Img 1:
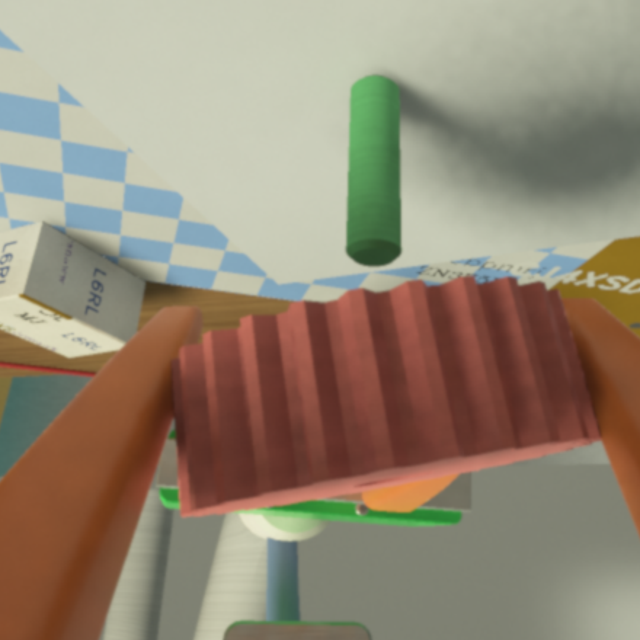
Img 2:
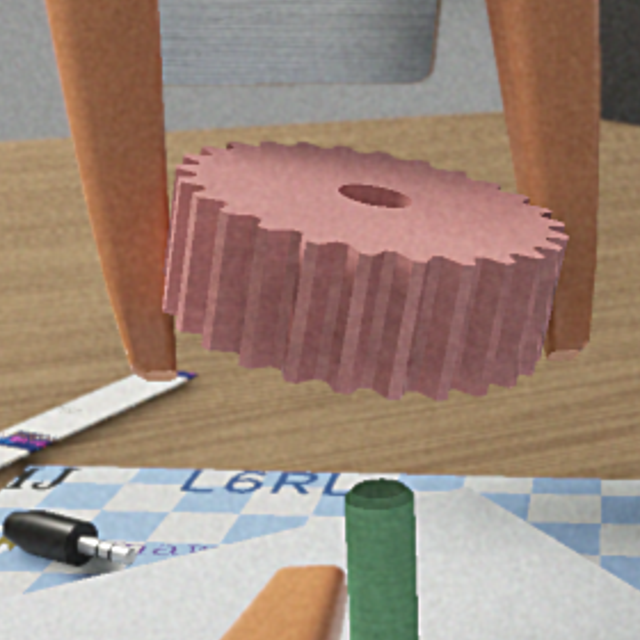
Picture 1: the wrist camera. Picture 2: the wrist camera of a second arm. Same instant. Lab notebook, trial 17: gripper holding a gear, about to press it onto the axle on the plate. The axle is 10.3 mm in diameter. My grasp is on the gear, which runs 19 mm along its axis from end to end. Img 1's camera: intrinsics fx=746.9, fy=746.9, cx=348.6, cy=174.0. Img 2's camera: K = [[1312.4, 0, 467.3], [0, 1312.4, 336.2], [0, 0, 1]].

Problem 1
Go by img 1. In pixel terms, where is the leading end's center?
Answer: (368, 340)
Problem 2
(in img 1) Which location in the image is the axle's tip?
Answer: (373, 257)
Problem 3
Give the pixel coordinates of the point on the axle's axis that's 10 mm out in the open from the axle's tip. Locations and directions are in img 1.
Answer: (373, 309)
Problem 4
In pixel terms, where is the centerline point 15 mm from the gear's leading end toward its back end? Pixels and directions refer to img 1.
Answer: (387, 445)
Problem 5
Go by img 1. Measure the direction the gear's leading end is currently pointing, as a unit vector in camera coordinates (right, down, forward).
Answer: [-0.16, -0.90, 0.41]
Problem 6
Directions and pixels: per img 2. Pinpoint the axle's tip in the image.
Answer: (379, 488)
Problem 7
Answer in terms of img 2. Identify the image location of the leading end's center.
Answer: (354, 318)
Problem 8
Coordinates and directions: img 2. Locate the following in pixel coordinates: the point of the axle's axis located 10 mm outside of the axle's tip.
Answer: (376, 422)
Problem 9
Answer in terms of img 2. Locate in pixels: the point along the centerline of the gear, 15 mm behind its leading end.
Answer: (370, 224)
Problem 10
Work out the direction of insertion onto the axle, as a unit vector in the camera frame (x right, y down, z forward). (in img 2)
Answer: [0.02, 0.96, 0.27]
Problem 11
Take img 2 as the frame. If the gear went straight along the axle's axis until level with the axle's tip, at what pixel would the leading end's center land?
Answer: (359, 451)
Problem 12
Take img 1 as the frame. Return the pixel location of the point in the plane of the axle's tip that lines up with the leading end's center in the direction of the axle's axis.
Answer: (369, 215)
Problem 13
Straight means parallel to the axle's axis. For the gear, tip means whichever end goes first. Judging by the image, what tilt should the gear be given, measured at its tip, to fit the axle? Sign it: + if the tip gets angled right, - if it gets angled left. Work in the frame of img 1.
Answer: 11°
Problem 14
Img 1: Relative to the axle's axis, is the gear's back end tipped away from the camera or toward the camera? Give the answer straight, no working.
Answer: away
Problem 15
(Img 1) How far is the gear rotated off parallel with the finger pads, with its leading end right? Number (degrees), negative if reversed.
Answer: -9
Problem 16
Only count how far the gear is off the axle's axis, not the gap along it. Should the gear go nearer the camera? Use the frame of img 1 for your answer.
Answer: No
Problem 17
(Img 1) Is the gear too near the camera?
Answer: Yes
